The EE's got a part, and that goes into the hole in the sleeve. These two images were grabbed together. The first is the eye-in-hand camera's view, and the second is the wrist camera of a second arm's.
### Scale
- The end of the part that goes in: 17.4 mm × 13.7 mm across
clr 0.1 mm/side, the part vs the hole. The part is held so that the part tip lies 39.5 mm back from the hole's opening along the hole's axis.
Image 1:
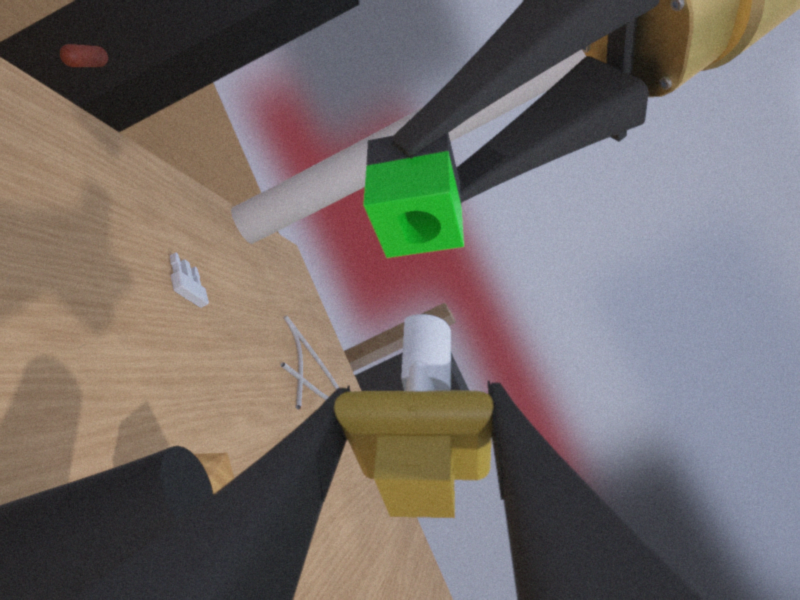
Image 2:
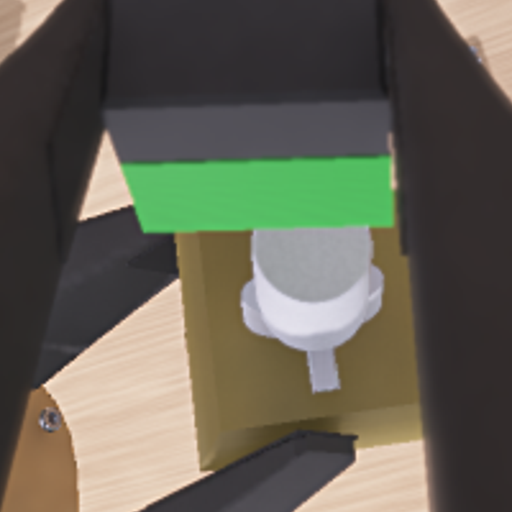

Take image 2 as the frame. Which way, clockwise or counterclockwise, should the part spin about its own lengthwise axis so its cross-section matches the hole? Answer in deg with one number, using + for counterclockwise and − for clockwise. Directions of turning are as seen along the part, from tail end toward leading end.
7.7
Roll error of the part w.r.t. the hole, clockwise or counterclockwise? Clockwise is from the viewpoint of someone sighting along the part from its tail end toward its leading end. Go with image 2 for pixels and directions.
clockwise
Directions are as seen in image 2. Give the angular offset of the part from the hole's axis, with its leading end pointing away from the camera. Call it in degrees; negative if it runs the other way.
-1.8
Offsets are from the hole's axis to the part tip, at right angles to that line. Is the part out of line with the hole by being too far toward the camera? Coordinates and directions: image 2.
Yes
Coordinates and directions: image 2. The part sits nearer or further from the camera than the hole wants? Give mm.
Nearer, 2 mm.
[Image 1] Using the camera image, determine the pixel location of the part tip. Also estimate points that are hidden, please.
(422, 329)
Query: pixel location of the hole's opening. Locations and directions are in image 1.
(415, 227)
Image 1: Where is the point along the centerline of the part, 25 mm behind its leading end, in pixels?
(420, 401)
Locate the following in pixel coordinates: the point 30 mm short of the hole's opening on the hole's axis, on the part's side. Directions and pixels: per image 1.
(416, 299)
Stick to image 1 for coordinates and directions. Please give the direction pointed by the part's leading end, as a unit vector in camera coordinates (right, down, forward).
[0.05, -0.80, 0.60]
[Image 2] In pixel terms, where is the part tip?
(311, 244)
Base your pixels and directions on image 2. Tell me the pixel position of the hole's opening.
(267, 114)
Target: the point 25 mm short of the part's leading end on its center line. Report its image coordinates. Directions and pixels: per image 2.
(312, 300)
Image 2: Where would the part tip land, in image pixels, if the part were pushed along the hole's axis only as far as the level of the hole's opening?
(294, 124)
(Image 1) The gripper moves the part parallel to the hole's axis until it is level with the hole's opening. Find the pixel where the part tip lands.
(421, 233)
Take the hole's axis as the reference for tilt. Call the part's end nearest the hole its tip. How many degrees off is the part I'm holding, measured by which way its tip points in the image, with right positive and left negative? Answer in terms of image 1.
2.0°
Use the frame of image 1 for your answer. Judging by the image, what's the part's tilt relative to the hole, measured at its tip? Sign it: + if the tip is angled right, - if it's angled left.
2.0°
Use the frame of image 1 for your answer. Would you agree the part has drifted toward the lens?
No
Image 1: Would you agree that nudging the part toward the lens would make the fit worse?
No
